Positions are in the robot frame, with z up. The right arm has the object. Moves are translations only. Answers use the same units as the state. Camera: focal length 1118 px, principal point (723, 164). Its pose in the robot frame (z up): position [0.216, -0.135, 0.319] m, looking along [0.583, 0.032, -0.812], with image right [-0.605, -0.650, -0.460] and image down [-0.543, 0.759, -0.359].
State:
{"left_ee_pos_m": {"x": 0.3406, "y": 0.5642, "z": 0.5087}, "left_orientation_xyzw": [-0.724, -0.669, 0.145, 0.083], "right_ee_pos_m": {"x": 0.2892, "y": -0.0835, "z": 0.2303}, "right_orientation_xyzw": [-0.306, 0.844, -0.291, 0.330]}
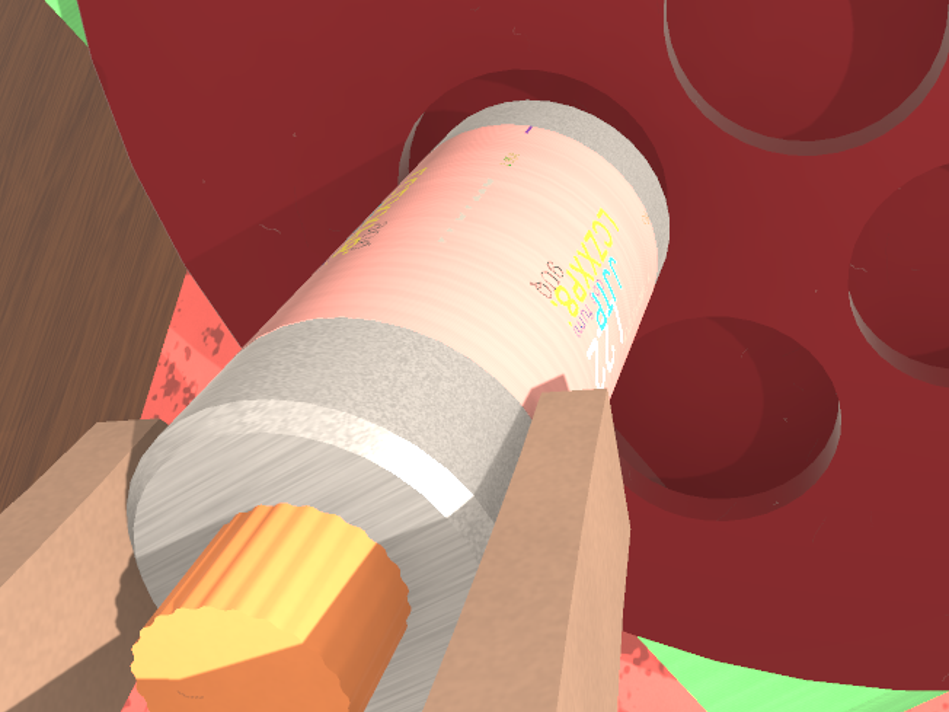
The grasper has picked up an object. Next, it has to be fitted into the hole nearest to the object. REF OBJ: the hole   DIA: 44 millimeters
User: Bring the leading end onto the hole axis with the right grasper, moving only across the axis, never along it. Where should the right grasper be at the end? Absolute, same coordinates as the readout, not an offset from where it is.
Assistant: {"x": 0.2914, "y": -0.0794, "z": 0.2310}
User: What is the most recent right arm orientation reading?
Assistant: [-0.306, 0.844, -0.291, 0.330]
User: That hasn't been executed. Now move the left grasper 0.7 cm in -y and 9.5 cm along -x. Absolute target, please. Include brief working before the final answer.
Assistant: Now at {"x": 0.3406, "y": 0.5642, "z": 0.5087}
Move by {"x": -0.0950, "y": -0.0070, "z": 0.0000}
x: 0.3406 - 0.0950 = 0.2456
y: 0.5642 - 0.0070 = 0.5572
z: 0.5087 + 0.0000 = 0.5087
So: {"x": 0.2456, "y": 0.5572, "z": 0.5087}
